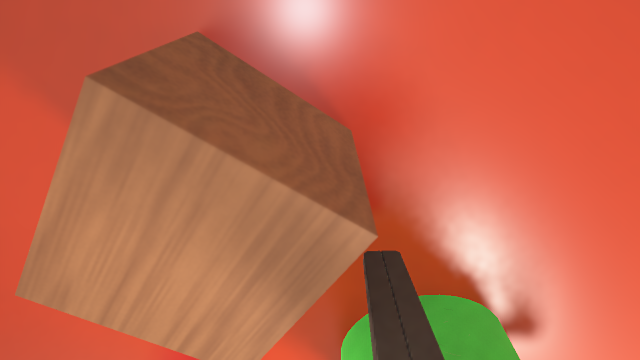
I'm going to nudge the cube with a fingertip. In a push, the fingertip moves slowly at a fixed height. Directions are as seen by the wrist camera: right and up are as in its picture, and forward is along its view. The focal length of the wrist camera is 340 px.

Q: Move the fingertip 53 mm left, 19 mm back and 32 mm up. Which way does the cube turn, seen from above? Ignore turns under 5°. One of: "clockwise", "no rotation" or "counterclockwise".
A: no rotation

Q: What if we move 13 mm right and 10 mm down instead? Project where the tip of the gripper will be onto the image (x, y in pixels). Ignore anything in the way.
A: (415, 282)

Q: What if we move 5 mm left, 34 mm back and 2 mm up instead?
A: (385, 274)
